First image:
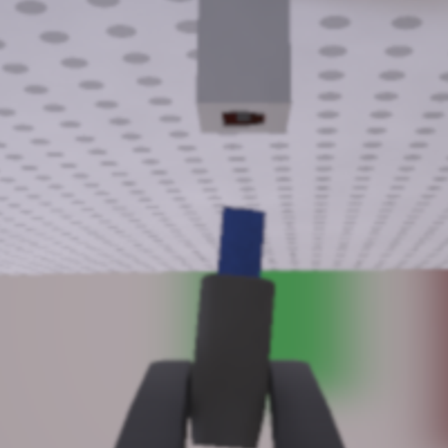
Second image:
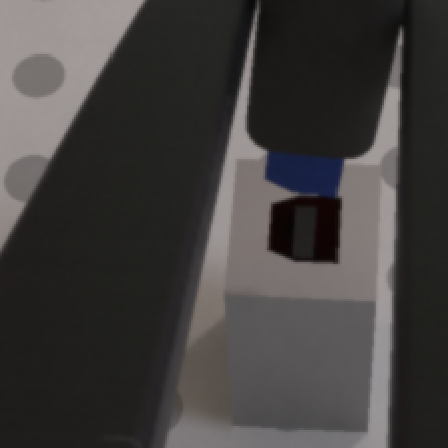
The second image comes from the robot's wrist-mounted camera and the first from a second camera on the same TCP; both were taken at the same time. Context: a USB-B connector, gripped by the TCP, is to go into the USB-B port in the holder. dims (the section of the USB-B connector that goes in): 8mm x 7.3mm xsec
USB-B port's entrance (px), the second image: (304, 228)
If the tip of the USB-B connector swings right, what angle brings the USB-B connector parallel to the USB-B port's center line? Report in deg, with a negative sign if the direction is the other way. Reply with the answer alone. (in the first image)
-5
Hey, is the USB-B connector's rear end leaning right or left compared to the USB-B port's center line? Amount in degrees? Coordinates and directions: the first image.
5° left
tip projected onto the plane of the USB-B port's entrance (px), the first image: (244, 114)
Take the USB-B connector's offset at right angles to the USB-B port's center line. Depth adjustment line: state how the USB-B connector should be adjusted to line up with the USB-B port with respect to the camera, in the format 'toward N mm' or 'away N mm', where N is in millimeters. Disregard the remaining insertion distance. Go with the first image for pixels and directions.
away 2.6 mm
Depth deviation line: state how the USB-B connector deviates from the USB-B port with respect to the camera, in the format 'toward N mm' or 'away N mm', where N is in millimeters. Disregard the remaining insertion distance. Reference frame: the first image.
toward 2.6 mm
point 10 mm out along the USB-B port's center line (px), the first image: (243, 172)
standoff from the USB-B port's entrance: 18.0 mm
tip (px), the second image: (302, 158)
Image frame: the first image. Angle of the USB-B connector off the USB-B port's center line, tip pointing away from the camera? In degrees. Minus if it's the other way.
4
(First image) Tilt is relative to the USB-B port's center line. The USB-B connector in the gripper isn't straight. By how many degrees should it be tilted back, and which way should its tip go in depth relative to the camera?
4°, tip toward the camera
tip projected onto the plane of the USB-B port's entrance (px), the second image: (302, 249)
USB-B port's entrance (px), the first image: (243, 119)
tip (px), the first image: (244, 213)
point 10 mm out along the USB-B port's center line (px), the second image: (304, 179)
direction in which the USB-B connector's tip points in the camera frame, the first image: [0.08, -0.99, 0.14]
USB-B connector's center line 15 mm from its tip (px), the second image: (315, 83)
